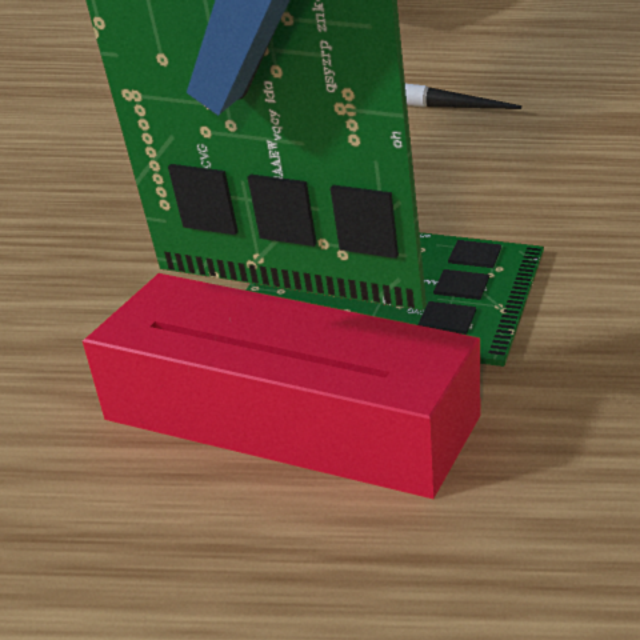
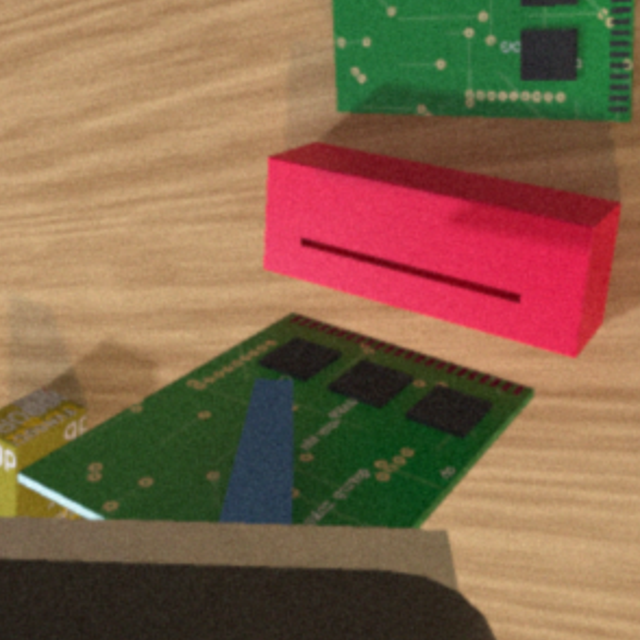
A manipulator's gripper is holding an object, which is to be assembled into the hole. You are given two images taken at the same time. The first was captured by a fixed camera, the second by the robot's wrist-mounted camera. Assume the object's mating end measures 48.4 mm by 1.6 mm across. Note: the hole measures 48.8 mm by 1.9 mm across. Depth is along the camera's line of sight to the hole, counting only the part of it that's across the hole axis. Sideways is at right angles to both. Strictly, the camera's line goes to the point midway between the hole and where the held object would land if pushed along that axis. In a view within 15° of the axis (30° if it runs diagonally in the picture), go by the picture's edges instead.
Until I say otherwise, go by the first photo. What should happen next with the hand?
Tilt the object's back end 3° right, pivoting on its leading end. Move the object 5 mm left and 12 mm to the far side. Then push it straight in.

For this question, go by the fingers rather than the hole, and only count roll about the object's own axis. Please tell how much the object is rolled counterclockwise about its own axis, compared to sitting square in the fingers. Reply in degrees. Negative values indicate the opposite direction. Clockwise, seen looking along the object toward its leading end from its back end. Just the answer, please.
0
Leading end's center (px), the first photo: [289, 287]
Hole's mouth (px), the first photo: [266, 348]
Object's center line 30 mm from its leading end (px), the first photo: [257, 118]
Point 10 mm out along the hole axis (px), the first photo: [259, 303]
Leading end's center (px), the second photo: [404, 350]
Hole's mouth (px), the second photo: [403, 268]
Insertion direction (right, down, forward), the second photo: [0.51, -0.21, 0.84]
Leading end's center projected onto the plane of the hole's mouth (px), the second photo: [449, 314]
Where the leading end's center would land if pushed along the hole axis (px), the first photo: [302, 381]

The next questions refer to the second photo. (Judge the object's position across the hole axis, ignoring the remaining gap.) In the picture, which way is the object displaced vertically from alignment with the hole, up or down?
Down

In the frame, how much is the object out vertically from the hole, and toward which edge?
13 mm, toward the bottom edge
